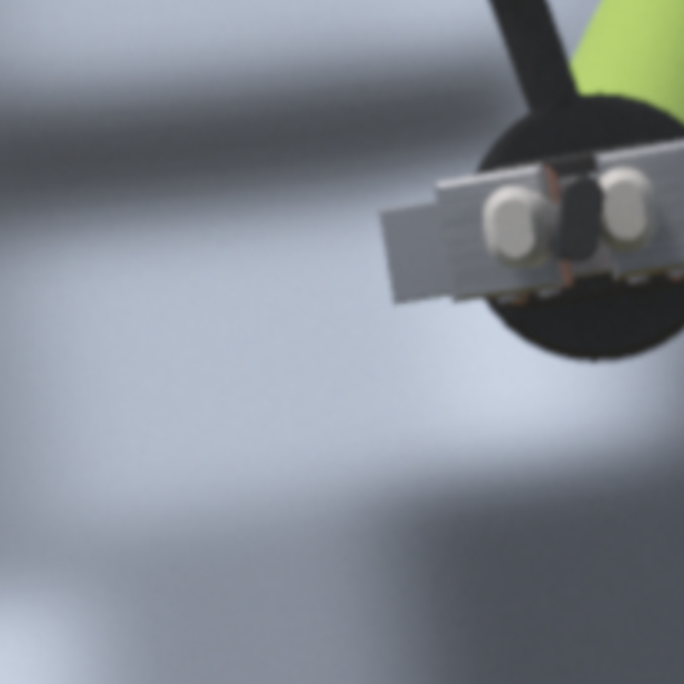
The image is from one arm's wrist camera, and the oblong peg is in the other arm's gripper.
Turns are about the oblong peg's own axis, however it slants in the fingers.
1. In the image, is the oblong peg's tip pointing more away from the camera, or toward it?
Toward
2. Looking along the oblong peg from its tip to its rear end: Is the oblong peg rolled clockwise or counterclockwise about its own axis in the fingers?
Clockwise
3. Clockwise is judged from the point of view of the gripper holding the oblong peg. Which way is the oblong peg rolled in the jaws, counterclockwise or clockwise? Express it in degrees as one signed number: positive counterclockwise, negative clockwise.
+16
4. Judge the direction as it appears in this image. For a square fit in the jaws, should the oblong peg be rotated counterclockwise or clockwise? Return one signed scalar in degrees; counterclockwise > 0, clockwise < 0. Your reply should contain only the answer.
+16
